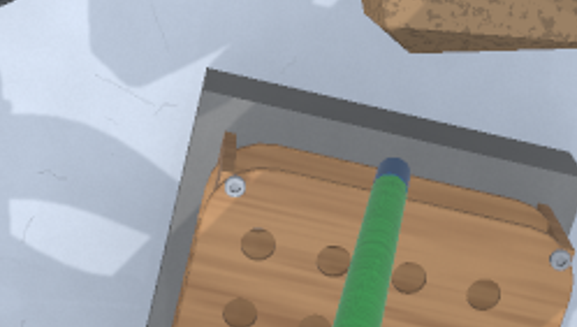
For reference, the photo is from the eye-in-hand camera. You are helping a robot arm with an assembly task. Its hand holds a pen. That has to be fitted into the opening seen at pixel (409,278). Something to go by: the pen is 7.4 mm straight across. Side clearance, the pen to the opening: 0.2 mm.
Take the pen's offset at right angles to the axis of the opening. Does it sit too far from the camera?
No.
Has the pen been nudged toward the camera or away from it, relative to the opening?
Toward it
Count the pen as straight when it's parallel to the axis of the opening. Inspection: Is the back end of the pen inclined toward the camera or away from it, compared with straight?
The back end is inclined 6° toward the camera.
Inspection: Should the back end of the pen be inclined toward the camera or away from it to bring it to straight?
The back end should be inclined 6° away from the camera.
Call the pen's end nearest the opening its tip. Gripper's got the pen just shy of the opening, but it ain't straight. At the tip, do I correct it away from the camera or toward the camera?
Toward
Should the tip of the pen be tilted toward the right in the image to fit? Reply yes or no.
no
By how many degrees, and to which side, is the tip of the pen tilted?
8° to the right
